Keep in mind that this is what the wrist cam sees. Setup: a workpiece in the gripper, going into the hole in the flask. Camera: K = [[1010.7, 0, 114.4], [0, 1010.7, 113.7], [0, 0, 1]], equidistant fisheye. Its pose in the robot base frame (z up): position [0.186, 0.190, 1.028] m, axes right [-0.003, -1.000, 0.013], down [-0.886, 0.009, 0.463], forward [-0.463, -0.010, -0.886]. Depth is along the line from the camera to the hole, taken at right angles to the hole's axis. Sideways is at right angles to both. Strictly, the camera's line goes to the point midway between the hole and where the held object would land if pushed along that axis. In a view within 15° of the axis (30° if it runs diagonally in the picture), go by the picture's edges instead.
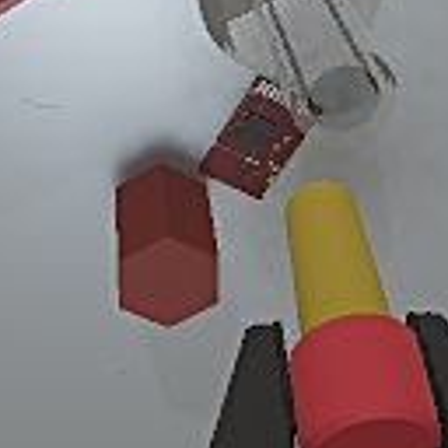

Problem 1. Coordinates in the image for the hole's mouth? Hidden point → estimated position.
[344, 99]

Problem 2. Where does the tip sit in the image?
[319, 208]

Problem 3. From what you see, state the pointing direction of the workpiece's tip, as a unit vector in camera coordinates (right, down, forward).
[0.01, -0.57, 0.82]

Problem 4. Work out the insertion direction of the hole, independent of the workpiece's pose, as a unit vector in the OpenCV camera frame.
[-0.01, -0.46, 0.89]

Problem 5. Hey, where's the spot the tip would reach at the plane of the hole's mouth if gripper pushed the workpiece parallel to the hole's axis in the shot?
[293, 131]

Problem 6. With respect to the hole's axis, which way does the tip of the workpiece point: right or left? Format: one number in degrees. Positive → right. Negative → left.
4

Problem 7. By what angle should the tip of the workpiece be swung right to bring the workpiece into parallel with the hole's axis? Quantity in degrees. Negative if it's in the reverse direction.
-4

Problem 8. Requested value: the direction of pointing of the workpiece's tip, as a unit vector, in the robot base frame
[0.13, -0.02, -0.99]

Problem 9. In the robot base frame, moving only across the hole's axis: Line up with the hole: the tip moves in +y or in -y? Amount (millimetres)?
-y, 8.1 mm

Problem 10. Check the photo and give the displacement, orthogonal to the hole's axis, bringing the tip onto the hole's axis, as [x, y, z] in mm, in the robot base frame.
[6.1, -8.1, 0.0]

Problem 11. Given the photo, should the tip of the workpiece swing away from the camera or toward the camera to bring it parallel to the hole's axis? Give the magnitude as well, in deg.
Away, 6°

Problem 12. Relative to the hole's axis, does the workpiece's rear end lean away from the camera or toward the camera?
Away

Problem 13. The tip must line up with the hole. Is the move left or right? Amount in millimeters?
Right, 9.9 mm

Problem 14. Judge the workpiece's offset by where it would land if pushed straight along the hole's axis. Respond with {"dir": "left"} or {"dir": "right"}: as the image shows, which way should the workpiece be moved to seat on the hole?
{"dir": "right"}

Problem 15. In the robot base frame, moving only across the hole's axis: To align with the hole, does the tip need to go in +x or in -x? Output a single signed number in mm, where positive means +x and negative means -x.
6.1

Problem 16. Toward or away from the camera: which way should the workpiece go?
Toward the camera

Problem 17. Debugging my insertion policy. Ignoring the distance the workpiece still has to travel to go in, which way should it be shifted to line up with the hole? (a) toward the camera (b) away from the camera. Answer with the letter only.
a
